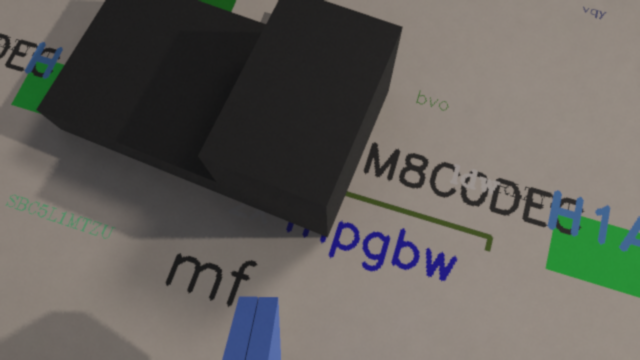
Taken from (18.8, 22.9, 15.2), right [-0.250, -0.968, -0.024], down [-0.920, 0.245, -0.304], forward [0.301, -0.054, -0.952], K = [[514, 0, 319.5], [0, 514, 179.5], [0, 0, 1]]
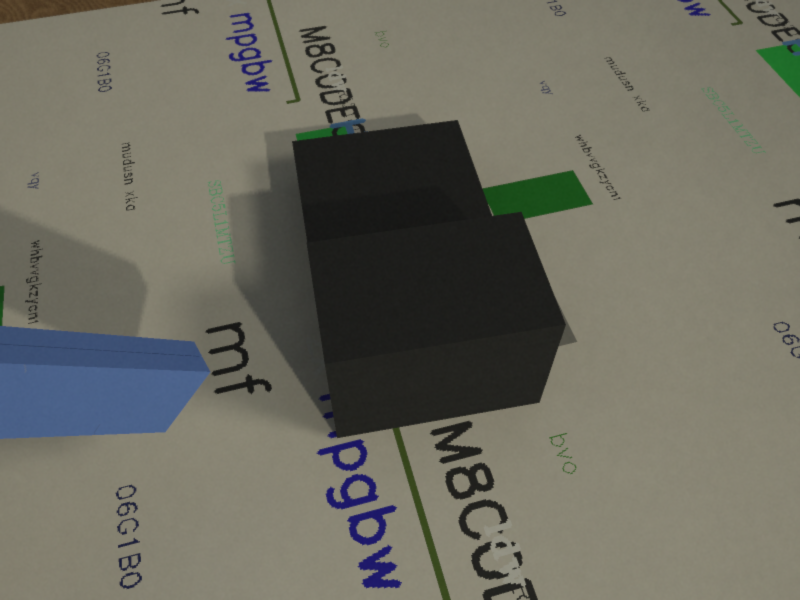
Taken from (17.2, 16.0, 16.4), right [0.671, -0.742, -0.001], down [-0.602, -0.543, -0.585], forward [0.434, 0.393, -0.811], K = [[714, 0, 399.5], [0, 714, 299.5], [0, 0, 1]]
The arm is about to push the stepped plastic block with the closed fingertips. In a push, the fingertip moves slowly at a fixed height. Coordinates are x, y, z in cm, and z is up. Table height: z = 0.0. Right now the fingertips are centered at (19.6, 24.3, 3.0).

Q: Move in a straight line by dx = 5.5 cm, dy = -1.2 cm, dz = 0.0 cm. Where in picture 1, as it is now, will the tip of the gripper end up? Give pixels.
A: (261, 103)

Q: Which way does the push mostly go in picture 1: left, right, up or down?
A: up

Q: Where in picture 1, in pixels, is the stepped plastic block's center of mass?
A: (247, 102)

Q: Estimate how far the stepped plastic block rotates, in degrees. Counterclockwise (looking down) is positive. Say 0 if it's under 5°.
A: 17
